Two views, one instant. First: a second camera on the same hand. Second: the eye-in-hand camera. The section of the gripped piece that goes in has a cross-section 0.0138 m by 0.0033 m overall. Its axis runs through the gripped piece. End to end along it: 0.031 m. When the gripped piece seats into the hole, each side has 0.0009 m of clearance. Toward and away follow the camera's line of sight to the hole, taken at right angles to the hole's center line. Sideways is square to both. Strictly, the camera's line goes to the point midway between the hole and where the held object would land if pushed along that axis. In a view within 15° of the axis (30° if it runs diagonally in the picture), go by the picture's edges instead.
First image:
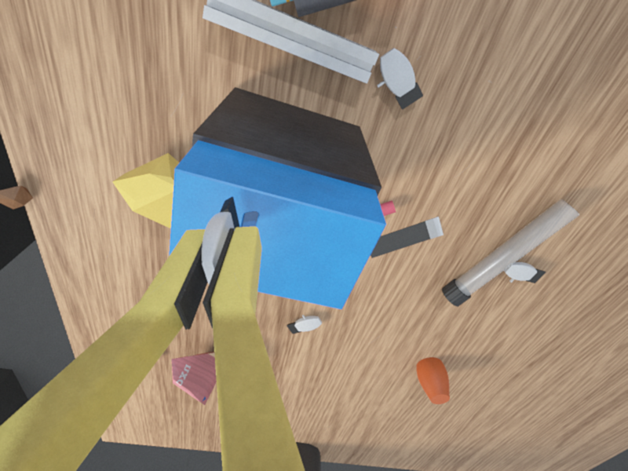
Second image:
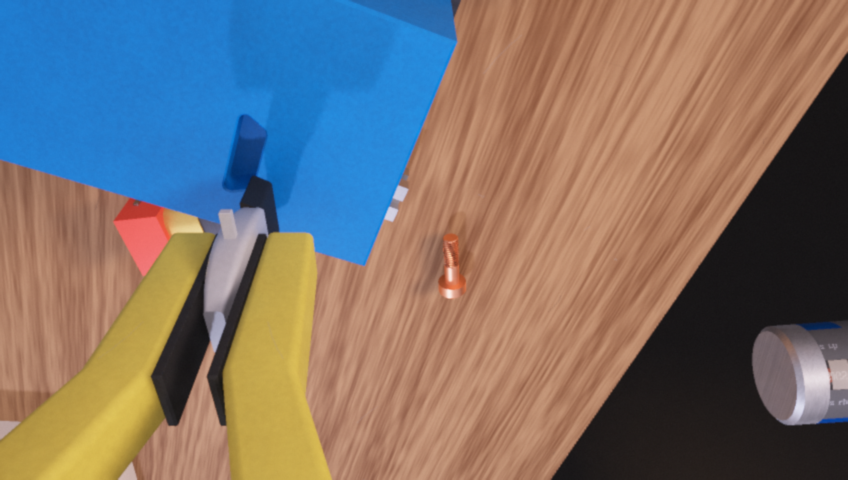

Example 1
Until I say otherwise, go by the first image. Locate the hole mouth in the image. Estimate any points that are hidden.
x=248, y=228
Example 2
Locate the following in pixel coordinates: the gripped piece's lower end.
x=232, y=213
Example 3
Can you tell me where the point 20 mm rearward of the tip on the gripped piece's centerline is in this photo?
x=219, y=248
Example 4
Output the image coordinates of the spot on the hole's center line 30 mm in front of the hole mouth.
x=231, y=287
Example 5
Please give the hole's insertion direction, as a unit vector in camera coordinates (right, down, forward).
[0.00, -0.58, 0.82]
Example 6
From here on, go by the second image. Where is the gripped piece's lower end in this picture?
x=267, y=207
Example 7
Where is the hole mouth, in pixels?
x=245, y=157
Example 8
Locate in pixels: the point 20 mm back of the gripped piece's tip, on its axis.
x=239, y=280
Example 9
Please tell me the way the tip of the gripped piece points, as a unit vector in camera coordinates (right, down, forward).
[0.02, -0.60, 0.80]
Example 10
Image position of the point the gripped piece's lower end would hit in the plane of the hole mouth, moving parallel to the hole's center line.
x=270, y=198
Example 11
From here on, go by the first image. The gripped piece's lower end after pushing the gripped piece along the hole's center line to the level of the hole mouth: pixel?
x=234, y=209
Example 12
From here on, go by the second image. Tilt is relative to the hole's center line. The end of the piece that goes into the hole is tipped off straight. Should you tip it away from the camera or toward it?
away
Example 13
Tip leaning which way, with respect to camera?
Toward the camera.
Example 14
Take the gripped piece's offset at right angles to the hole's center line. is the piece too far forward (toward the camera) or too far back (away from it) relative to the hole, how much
too far back, 6 mm
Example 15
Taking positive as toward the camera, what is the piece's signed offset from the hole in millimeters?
-6 mm
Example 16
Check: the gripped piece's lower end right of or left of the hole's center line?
right
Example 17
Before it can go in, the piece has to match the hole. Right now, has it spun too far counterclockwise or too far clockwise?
counterclockwise
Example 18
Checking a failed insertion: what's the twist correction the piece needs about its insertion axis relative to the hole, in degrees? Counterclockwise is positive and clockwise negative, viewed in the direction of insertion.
-21°
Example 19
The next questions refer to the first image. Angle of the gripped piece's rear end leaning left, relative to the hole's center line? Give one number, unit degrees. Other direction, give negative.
-1
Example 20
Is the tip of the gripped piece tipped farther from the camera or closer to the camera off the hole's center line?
farther
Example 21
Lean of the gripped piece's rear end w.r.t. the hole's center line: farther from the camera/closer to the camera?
closer
